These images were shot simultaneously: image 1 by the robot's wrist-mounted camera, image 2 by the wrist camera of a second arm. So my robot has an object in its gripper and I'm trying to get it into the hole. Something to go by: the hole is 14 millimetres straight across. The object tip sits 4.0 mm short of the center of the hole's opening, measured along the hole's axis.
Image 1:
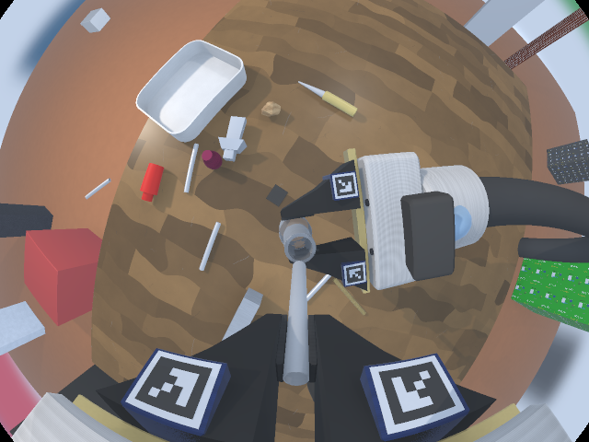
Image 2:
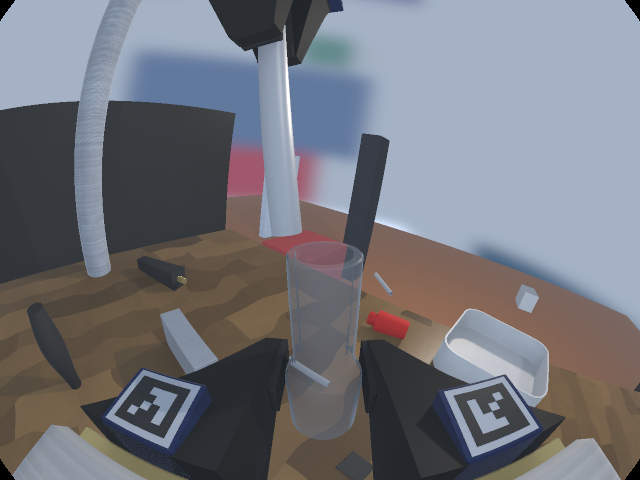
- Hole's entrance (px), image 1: (300, 248)
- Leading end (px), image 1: (299, 266)
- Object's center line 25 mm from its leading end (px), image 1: (298, 291)
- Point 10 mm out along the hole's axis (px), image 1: (301, 253)
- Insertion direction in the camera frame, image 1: [-0.06, -0.15, 0.99]
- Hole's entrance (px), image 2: (324, 252)
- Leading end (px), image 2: (286, 233)
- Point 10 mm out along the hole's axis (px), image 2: (324, 210)
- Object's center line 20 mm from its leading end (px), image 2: (278, 149)
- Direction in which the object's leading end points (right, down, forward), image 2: [0.09, 0.97, 0.21]
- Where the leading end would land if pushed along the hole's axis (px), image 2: (287, 248)
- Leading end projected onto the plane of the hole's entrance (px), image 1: (298, 264)

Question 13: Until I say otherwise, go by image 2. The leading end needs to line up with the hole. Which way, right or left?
Right

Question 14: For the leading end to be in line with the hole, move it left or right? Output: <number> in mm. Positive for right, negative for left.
8.8

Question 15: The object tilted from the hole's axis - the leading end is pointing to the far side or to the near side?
Near side

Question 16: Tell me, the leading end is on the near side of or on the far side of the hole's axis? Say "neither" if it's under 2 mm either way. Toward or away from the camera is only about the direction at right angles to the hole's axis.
Far side

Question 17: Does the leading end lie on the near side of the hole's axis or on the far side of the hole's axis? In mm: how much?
3.2 mm to the far side
